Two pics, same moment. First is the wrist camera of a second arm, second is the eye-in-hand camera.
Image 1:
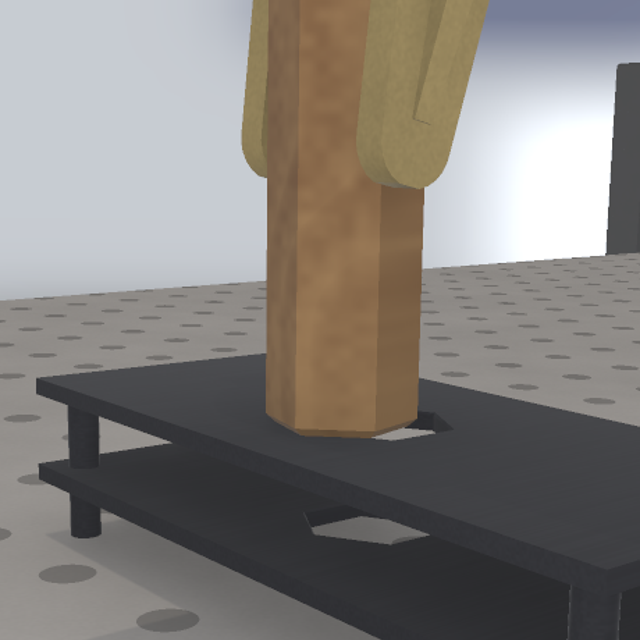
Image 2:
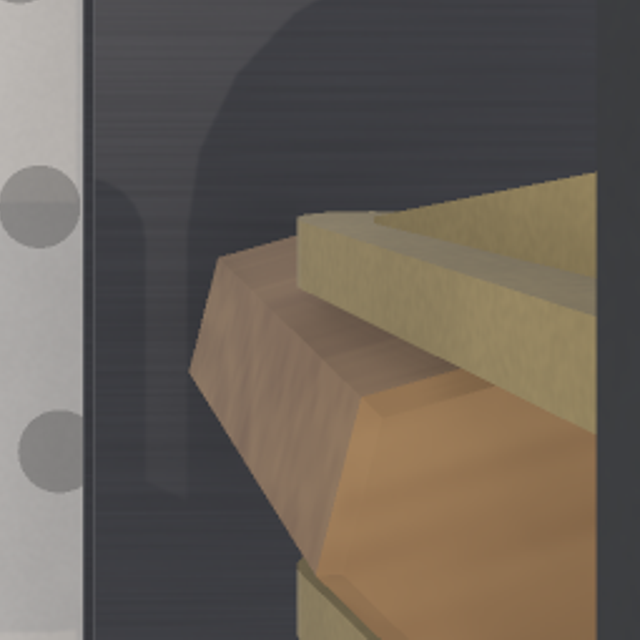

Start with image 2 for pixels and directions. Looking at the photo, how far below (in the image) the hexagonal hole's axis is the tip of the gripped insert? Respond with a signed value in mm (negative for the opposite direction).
-1.4
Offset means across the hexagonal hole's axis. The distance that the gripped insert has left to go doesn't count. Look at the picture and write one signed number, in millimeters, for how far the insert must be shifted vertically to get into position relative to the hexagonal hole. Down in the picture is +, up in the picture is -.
+1.4 mm
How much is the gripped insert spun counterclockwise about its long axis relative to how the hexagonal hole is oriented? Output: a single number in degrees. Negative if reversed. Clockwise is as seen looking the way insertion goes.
16
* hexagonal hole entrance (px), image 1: (377, 422)
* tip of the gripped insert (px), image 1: (341, 424)
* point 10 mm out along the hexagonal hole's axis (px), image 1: (379, 352)
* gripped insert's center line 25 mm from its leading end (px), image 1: (344, 243)
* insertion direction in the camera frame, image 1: [-0.02, 0.98, 0.20]
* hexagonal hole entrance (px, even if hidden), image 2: (360, 352)
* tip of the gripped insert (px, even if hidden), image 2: (300, 337)
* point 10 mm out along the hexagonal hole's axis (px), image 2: (383, 372)
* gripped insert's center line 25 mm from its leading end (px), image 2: (354, 390)
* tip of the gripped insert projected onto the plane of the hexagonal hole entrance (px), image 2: (299, 337)
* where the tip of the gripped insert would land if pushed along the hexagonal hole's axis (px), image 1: (341, 425)
